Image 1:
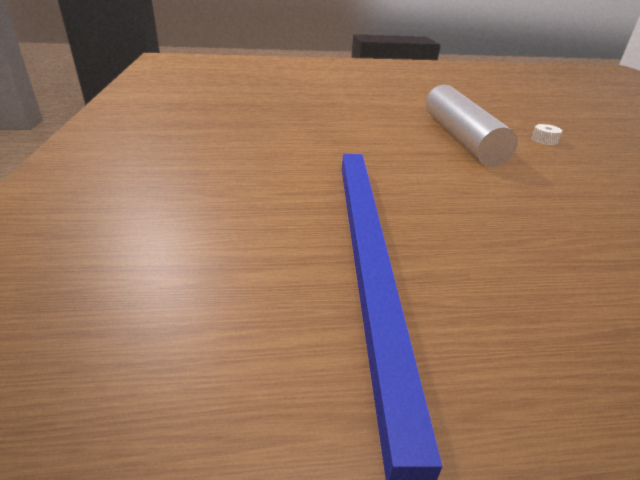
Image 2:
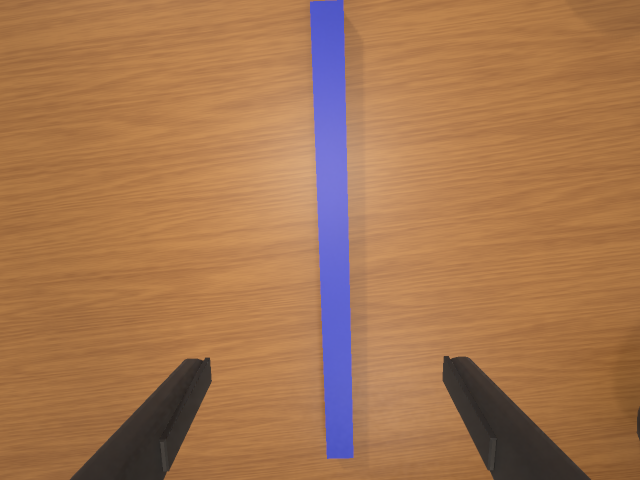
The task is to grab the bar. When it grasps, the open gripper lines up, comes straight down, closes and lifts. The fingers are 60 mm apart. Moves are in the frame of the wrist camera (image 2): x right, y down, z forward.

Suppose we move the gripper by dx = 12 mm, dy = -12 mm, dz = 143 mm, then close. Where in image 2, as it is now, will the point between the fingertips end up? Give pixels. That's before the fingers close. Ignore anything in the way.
(343, 275)

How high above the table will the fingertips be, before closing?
5 mm

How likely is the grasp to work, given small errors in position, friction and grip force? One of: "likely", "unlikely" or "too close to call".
likely
